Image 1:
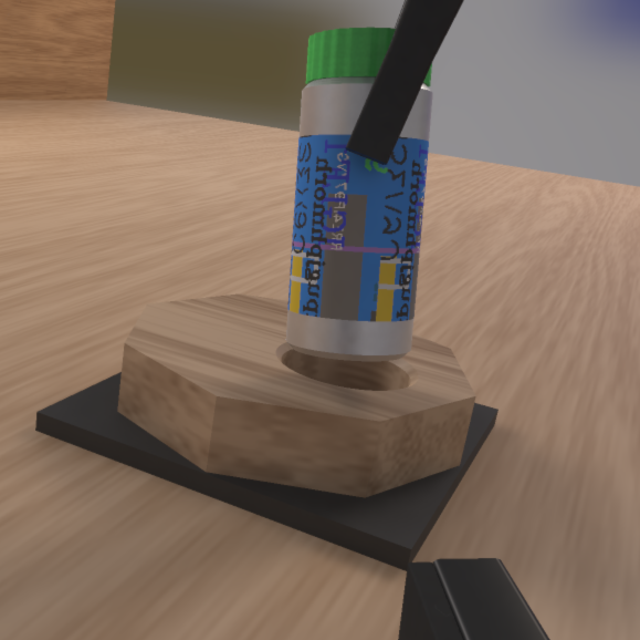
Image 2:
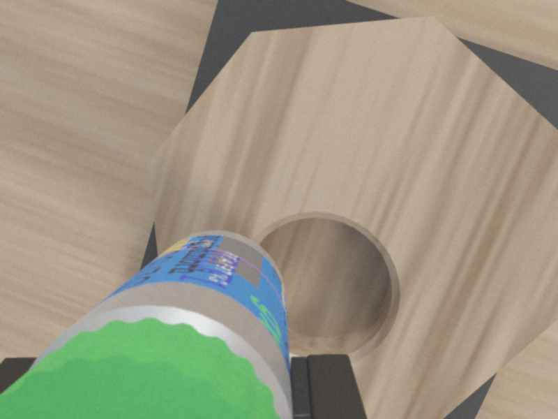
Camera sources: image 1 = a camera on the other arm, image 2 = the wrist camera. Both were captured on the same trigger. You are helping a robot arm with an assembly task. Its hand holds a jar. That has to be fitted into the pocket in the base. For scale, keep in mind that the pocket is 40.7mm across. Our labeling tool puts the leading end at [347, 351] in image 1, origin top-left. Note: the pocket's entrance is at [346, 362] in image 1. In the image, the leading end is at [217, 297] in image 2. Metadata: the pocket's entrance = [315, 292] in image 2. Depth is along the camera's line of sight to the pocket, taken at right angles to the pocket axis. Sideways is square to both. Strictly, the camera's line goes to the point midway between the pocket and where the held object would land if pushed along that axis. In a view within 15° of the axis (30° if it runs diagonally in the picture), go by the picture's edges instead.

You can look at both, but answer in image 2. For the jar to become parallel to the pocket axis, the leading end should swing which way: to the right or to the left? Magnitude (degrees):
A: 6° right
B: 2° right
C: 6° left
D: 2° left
A
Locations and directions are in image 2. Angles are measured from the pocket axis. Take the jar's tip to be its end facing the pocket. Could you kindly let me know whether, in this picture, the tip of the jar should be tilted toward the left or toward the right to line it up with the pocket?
The tip should be tilted toward the right.
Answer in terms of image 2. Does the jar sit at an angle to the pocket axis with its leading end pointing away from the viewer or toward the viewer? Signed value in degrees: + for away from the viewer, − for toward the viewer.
+9
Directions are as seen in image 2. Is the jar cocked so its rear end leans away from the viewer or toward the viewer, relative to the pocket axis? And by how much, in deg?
toward, 9°
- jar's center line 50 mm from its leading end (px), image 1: [360, 172]
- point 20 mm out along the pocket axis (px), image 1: [357, 302]
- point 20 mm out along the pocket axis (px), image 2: [308, 321]
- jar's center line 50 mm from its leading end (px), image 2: [182, 375]
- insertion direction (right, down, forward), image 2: [0.15, -0.18, 0.97]
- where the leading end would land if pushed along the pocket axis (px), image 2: [228, 282]
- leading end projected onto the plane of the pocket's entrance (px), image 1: [340, 389]
